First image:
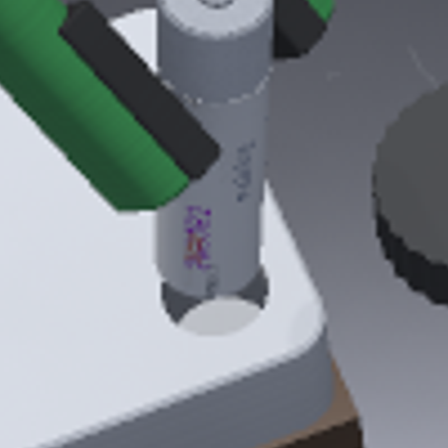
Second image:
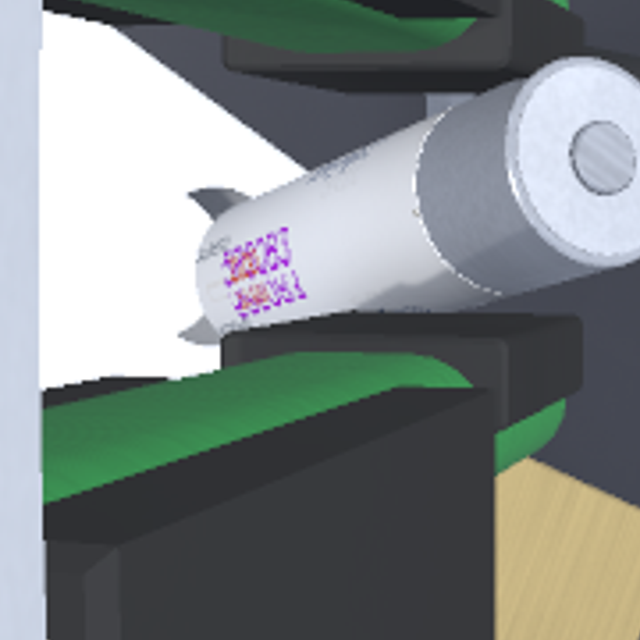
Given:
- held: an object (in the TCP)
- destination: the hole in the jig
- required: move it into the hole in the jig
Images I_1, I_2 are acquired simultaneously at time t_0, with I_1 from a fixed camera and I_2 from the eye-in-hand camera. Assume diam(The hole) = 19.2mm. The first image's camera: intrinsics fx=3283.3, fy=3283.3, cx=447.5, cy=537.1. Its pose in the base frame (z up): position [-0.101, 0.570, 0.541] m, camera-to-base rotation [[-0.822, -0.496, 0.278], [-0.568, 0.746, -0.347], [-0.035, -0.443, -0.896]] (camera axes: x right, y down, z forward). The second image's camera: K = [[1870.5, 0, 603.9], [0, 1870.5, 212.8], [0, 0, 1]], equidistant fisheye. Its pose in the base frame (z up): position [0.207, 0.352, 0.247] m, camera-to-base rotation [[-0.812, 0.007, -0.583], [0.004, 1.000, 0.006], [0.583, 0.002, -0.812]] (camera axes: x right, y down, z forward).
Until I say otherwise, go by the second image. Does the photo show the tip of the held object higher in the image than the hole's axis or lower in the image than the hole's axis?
lower
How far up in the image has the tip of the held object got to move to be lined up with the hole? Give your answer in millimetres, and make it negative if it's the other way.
1
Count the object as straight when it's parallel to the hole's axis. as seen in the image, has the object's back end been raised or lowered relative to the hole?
it's been raised.
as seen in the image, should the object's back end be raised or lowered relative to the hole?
it should be lowered.
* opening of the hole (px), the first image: [214, 289]
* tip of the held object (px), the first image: [207, 258]
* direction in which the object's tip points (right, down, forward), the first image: [-0.08, 0.57, 0.82]
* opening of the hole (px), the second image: [215, 266]
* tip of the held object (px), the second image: [267, 279]
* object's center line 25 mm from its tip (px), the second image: [372, 241]
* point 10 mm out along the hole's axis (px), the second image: [250, 269]
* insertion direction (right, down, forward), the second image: [-0.58, 0.00, 0.81]
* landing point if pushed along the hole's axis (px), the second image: [222, 276]
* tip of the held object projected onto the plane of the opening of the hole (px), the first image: [214, 296]
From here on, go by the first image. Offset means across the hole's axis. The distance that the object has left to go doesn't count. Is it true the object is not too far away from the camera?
Yes
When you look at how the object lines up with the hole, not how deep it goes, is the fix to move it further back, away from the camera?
Yes
